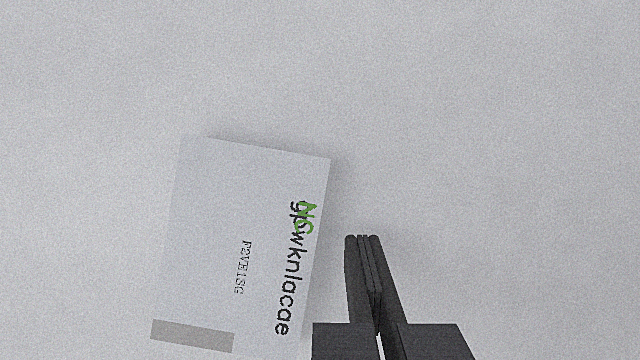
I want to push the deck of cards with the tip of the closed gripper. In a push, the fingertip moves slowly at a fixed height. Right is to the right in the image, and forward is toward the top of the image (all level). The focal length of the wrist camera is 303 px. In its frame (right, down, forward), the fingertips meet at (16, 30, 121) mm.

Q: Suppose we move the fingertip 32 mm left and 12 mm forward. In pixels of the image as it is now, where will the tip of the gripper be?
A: (280, 224)

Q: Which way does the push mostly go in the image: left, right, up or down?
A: left

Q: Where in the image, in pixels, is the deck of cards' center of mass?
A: (244, 244)

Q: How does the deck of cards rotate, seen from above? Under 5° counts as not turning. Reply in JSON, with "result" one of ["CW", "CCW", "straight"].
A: {"result": "CCW"}

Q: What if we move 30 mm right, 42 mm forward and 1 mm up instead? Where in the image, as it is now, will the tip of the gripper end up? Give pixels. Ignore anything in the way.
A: (438, 147)
